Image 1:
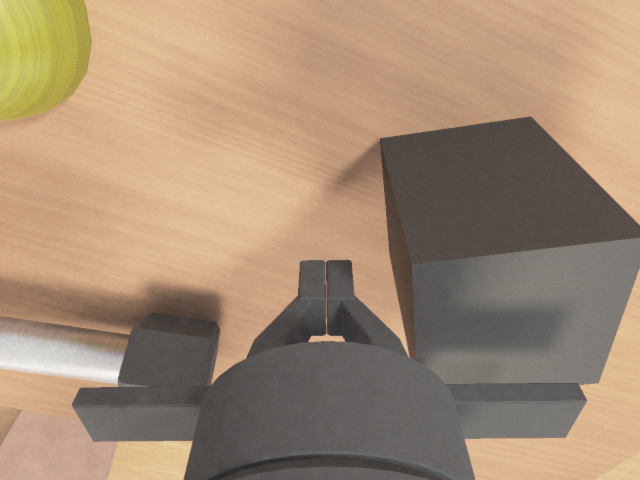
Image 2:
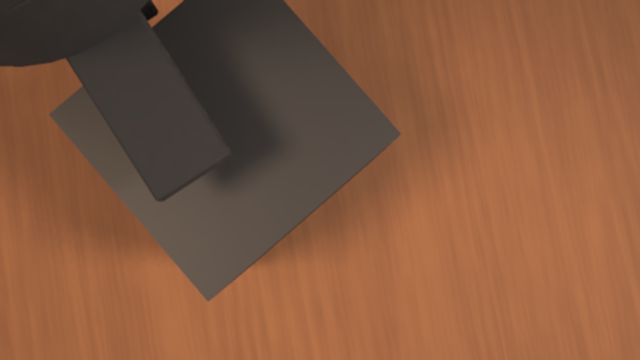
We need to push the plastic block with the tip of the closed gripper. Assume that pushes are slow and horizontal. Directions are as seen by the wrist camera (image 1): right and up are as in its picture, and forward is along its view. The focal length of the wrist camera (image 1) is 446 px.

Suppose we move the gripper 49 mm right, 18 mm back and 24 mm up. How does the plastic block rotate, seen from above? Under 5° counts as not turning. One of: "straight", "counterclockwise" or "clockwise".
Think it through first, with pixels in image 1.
The push goes from (325, 278) to (480, 207).
In image 1, it goes mostly right.
The center of mass is at (478, 248). Projected to the push's height, it's at (481, 256).
The push's line passes above the center of mass.
Pushing right, above the center of mass, turns it clockwise.
Answer: clockwise

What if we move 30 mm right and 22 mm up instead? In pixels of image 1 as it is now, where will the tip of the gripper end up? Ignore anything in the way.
(408, 217)

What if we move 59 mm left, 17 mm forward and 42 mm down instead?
(178, 378)

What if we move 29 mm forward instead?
(325, 272)

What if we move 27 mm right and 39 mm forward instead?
(385, 271)

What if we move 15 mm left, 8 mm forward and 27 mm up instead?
(287, 205)

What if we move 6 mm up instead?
(325, 263)

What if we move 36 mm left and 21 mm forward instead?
(237, 274)
